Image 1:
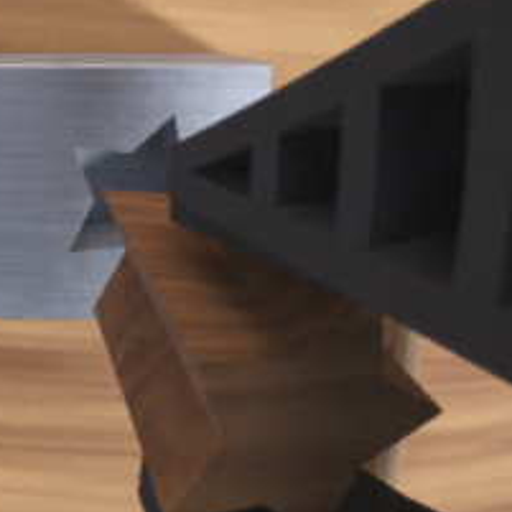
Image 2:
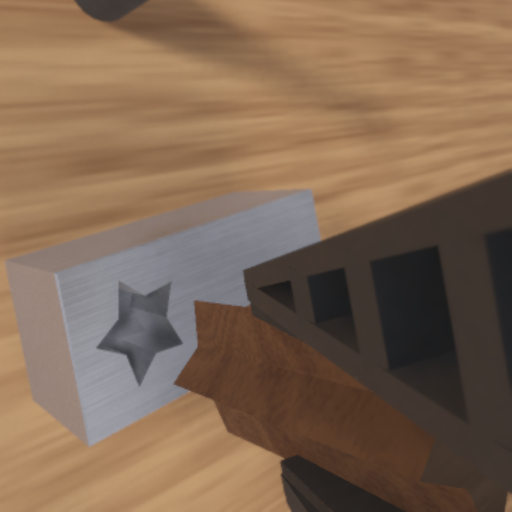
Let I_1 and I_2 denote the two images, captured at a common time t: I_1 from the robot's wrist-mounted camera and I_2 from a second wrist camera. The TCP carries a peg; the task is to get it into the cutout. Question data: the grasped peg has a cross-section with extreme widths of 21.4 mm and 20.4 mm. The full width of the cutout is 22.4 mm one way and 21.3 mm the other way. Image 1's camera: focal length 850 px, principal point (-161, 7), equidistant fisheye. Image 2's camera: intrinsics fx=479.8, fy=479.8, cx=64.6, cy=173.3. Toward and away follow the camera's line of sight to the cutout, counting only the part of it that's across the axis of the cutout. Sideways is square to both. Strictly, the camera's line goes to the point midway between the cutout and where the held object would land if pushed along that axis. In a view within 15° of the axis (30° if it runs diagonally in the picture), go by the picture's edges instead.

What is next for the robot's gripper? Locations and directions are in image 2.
Tilt the peg's tail end 3° down in the image and 6° farther from the camera, pivoting on its tip. Then slide it straight in.
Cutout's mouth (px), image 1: (143, 200)
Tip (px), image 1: (182, 247)
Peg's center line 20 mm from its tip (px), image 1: (242, 334)
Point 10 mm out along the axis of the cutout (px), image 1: (158, 218)
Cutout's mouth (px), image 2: (142, 327)
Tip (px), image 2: (226, 357)
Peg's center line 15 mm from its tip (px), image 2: (305, 379)
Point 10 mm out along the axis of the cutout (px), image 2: (175, 339)
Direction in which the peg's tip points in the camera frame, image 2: [-0.41, 0.15, 0.90]
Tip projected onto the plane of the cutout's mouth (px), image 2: (142, 328)
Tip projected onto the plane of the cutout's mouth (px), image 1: (145, 200)
